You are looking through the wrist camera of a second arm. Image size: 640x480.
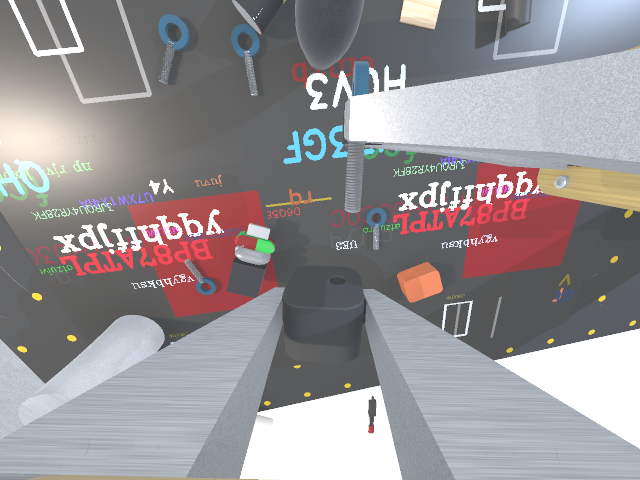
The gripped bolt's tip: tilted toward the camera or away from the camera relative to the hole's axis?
away

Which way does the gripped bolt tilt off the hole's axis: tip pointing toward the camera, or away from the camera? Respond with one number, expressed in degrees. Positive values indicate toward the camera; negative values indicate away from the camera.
-9

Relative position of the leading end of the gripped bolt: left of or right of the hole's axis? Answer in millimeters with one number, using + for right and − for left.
4.8

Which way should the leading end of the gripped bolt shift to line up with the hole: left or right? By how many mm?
left, 4.8 mm
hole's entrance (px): (337, 279)
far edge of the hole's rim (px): (337, 275)
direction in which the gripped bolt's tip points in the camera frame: [0.00, 0.87, 0.49]
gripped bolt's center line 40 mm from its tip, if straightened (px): (358, 83)
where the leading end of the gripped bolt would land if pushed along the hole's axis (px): (348, 279)
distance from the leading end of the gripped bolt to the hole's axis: 4.8 mm
